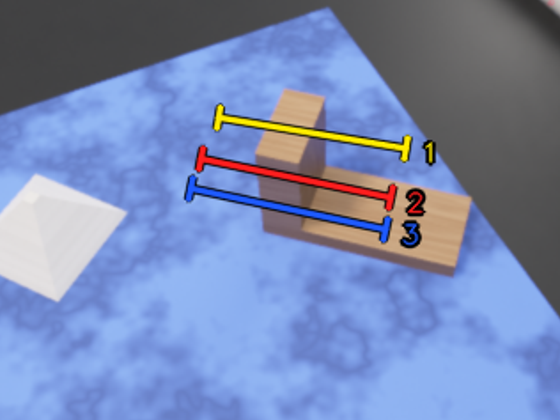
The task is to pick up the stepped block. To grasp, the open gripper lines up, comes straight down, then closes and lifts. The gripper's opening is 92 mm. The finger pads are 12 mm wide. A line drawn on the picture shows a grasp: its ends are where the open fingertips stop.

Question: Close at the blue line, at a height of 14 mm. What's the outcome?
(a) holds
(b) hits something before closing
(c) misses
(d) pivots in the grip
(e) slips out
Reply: a
